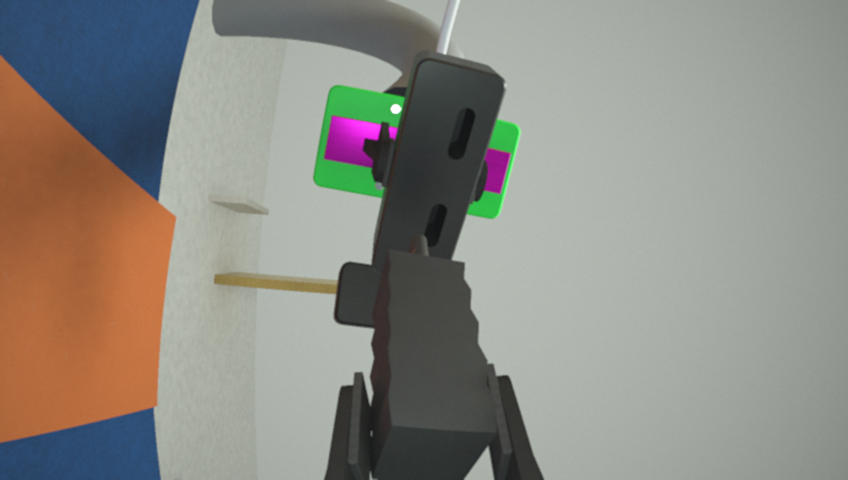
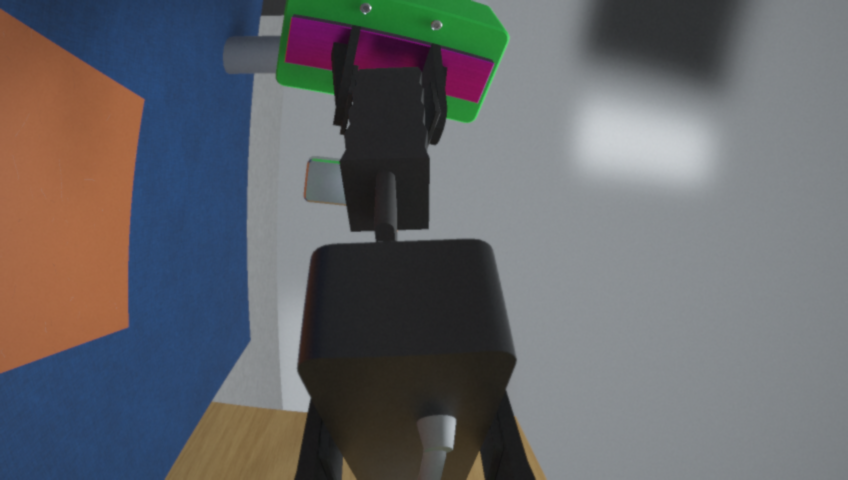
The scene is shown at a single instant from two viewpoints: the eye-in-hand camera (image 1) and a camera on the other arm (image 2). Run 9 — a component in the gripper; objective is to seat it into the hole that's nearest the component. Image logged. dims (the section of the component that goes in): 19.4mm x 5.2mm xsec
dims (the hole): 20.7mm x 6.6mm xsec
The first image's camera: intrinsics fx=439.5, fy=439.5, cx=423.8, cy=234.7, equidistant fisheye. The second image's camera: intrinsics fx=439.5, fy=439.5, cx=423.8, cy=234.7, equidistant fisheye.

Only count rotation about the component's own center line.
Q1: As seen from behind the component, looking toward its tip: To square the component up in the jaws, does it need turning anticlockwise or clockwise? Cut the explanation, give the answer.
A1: anticlockwise
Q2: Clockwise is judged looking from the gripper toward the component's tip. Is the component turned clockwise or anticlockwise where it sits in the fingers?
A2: clockwise
